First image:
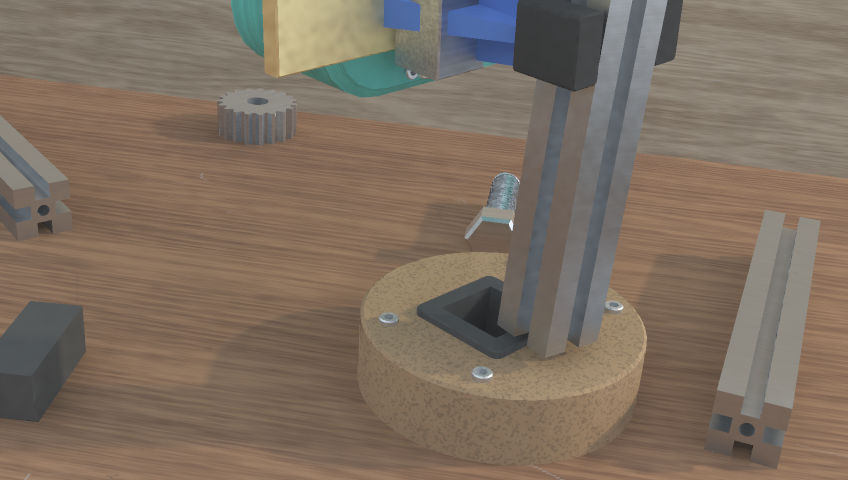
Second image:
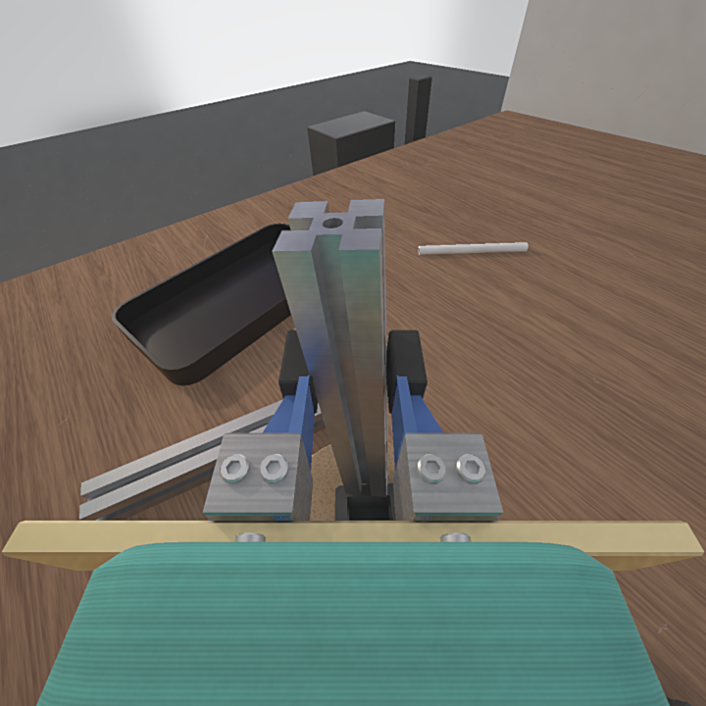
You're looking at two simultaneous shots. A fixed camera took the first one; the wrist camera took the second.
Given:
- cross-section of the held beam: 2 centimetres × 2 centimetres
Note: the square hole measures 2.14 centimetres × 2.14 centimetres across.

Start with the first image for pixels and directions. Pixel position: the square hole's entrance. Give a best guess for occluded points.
(493, 311)
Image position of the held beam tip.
(547, 333)
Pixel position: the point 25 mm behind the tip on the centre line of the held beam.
(561, 253)
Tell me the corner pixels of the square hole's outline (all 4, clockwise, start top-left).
(441, 307), (490, 286), (544, 314), (495, 338)
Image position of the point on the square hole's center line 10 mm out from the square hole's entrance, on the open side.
(496, 281)
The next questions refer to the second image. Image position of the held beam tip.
(367, 474)
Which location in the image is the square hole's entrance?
(369, 519)
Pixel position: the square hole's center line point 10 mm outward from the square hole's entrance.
(369, 513)
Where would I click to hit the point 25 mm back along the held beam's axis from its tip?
(364, 453)
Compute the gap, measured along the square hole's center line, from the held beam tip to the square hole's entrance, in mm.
2.2
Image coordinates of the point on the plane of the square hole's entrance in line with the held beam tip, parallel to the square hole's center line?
(367, 476)
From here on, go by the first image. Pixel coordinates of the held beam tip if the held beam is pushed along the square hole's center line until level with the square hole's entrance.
(546, 339)
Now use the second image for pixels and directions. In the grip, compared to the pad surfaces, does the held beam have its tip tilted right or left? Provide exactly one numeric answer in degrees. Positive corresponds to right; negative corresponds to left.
5
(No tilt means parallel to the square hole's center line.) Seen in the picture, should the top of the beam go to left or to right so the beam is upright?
right
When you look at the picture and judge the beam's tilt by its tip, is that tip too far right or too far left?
The tip is too far right.
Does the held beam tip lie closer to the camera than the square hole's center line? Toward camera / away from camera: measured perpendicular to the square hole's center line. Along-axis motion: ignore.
no
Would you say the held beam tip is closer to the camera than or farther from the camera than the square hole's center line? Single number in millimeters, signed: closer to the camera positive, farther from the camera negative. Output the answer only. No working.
-20.2
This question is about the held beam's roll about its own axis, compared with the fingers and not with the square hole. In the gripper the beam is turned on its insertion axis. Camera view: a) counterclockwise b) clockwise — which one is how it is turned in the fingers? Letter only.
b
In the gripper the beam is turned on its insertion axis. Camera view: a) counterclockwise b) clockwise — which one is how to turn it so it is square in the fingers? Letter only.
a
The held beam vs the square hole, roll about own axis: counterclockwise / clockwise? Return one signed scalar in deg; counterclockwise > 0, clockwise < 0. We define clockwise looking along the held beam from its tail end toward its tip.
-8
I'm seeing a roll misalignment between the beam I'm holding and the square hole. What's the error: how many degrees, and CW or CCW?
8° CW
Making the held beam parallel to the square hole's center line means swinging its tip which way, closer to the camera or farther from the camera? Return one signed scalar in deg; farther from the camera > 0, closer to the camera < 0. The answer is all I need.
1
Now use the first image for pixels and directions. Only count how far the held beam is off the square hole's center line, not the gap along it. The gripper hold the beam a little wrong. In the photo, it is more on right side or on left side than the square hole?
Right side
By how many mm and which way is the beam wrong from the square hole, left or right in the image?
16.0 mm right
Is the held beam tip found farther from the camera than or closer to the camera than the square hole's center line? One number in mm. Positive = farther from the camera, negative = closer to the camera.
-12.4
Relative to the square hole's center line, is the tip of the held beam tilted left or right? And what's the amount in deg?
2 degrees left
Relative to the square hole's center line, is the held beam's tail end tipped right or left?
right
